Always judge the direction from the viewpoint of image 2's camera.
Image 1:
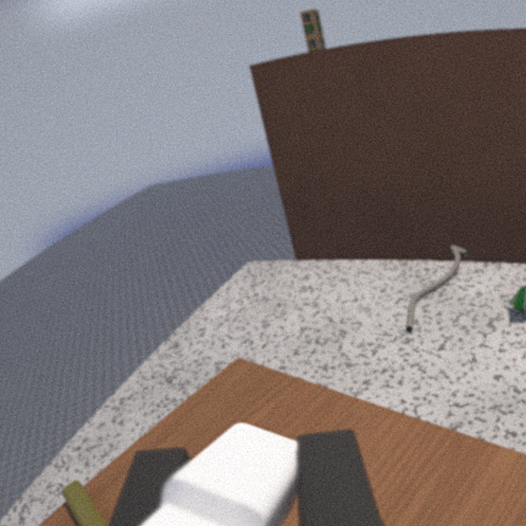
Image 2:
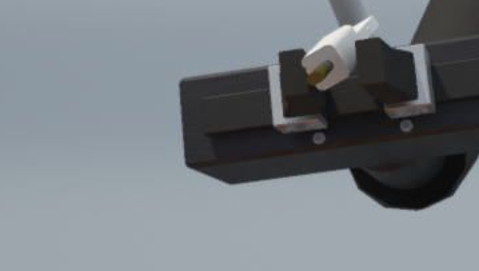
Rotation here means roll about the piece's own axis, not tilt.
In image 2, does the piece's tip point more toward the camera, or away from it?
Toward
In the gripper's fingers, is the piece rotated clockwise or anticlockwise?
Anticlockwise
